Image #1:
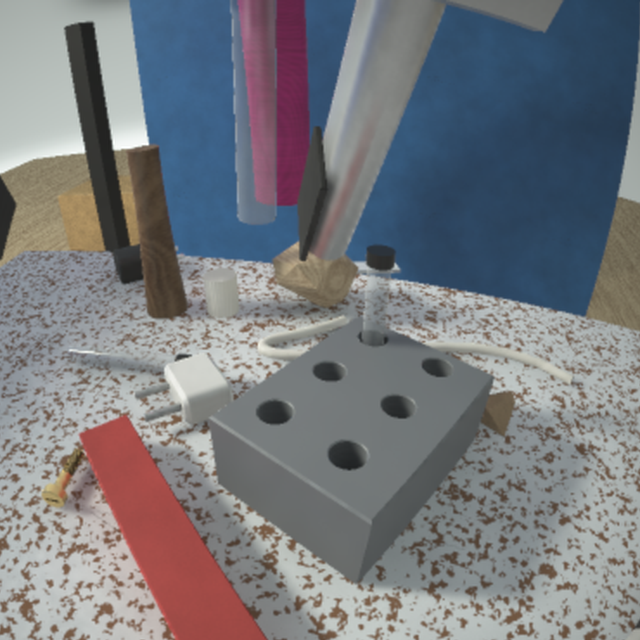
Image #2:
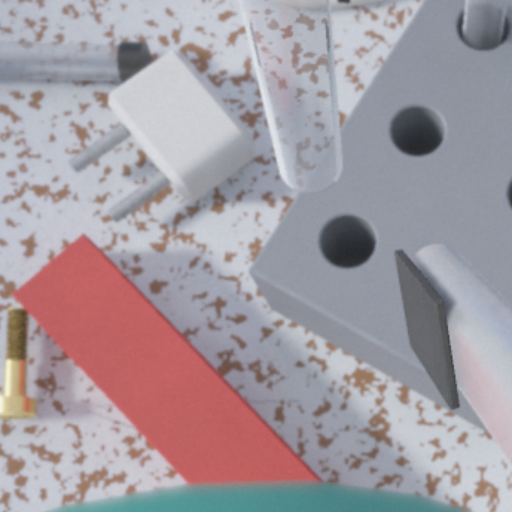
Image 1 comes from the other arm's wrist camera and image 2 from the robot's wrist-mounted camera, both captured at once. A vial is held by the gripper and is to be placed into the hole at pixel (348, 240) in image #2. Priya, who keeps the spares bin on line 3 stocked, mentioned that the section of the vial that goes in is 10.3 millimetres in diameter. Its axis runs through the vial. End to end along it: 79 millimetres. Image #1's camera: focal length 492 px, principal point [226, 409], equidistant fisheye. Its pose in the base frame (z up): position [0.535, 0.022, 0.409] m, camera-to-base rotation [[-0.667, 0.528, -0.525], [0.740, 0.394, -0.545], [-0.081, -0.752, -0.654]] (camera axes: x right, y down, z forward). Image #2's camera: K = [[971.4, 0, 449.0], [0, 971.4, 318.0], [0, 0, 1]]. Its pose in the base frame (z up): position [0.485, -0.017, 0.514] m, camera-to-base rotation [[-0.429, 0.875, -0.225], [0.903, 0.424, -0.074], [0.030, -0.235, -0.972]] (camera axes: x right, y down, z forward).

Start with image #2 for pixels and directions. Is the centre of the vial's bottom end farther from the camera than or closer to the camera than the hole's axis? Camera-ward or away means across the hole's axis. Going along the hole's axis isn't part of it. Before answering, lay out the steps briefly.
Image #2: bottom at [311, 165], hole at [348, 240]
Image #1: bottom at [257, 218], hole at [275, 411]
Let g be the gap along the axis, d the offset away from image #2's camera, and s the offset to the right in image #2
s ≈ -3.5 mm
In image #2 it looks 13.2 mm out along the axis: 0.32 g + 0.95 d + 0.02 s = 13.2
In image #1 it looks 51.4 mm out along the axis: 0.75 g + 0.66 d + 0.02 s = 51.4
Solving: g = 80.1 mm, d = -13.0 mm
So: closer
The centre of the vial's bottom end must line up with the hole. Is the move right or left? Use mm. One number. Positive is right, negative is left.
3.5
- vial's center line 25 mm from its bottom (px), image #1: [256, 128]
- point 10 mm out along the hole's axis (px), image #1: [274, 390]
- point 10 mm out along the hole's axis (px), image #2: [345, 227]
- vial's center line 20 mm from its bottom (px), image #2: [302, 111]
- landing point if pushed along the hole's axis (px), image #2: [346, 293]
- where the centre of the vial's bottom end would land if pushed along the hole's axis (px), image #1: [267, 435]
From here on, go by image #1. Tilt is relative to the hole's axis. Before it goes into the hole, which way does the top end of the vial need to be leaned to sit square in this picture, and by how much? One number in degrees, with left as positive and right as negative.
3°
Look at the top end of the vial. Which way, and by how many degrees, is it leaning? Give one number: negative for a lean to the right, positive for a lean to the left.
-3°
